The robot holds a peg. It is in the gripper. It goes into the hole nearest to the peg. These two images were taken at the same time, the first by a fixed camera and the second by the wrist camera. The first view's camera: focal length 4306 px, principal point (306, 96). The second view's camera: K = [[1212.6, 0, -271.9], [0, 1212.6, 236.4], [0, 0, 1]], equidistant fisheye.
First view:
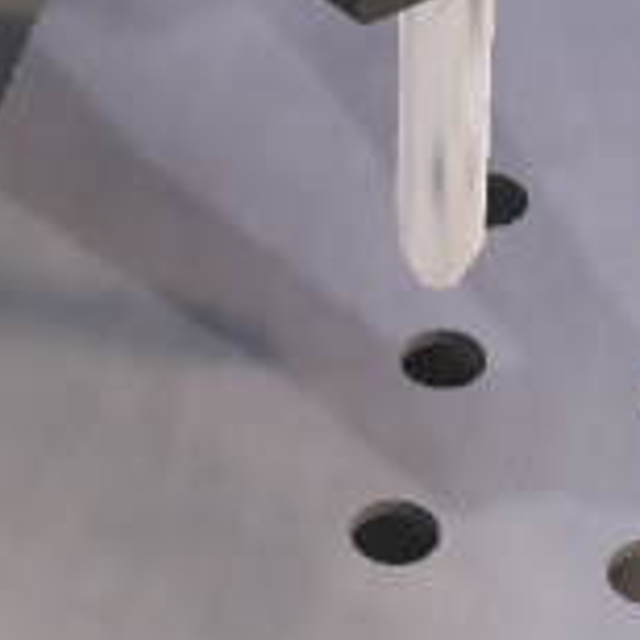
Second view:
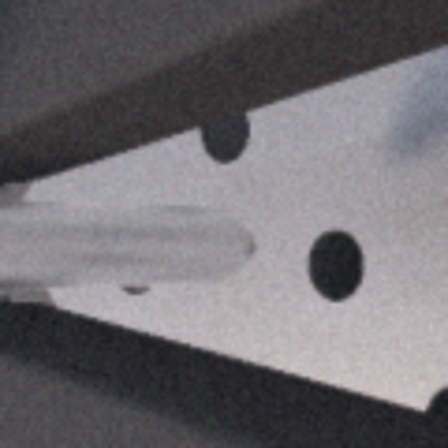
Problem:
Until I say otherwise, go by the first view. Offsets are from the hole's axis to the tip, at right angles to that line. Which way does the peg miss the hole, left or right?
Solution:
left
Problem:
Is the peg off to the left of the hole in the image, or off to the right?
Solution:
It's off to the left.
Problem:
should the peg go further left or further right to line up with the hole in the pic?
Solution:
further right
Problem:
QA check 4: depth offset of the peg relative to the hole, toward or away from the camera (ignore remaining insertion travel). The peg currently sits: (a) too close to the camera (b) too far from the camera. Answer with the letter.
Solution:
a
